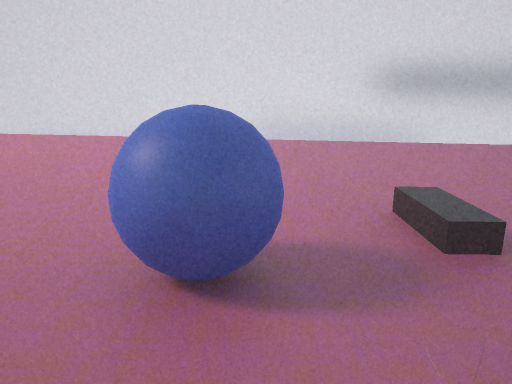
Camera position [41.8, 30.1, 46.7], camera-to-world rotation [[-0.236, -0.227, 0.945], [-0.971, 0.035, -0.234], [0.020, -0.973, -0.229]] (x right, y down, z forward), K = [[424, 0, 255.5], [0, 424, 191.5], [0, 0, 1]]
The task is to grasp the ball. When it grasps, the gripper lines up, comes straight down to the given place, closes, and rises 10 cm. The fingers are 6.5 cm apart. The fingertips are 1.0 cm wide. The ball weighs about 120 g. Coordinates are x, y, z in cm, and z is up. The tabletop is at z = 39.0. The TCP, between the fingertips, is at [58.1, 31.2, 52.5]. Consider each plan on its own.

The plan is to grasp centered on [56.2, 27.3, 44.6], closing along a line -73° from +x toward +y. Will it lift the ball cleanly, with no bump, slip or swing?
No.

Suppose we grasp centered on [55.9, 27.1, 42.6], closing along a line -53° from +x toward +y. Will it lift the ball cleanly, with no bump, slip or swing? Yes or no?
No
